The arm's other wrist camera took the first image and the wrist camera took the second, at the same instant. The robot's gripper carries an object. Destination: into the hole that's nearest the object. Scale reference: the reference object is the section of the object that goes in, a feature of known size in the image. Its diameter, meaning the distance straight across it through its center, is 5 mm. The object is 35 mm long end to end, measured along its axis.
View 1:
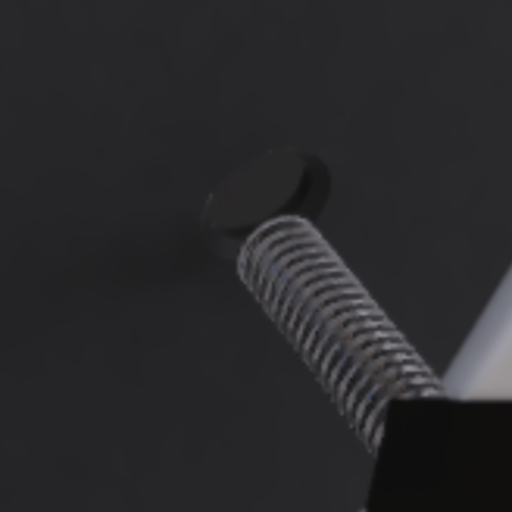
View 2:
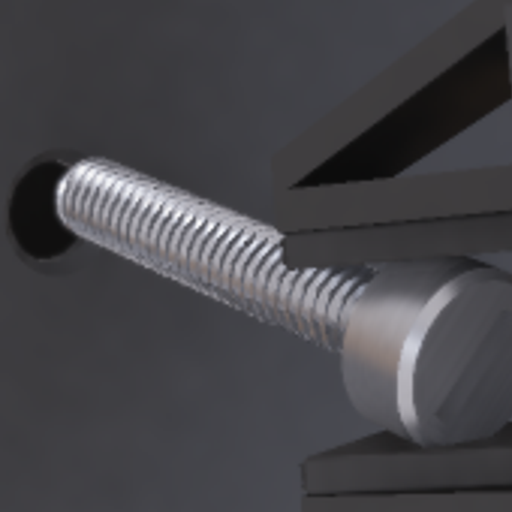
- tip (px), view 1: (276, 250)
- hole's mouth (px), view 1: (266, 205)
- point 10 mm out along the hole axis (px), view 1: (349, 326)
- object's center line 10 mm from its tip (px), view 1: (356, 353)
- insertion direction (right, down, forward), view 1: [-0.49, -0.60, 0.63]
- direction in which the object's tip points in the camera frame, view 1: [-0.48, -0.48, 0.73]
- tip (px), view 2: (88, 195)
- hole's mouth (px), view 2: (60, 212)
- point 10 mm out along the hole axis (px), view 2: (153, 226)
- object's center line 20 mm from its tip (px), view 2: (289, 283)
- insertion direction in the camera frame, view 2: [-0.65, -0.08, 0.76]
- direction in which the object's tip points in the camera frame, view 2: [-0.64, -0.24, 0.73]
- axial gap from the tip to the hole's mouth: 2.2 mm
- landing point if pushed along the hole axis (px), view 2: (68, 192)
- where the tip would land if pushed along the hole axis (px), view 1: (259, 224)

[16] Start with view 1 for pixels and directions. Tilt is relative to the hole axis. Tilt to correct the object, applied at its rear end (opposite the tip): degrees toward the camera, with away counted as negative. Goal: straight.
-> -9°

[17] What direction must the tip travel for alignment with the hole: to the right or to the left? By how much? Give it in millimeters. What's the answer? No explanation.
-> right, 0.9 mm

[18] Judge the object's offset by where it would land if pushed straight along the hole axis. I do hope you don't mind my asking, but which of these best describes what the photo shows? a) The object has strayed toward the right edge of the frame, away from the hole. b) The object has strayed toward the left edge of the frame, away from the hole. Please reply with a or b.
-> b

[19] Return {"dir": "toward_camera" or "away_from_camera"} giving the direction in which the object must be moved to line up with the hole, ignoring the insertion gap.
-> {"dir": "toward_camera"}

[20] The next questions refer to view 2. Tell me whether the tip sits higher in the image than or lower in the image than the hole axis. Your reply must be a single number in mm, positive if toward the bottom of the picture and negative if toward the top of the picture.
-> -1.3

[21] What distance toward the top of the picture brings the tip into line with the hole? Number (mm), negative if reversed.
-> -1.3

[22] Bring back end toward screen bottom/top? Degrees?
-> Toward screen top, 9°

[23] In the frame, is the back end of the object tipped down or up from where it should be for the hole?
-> down
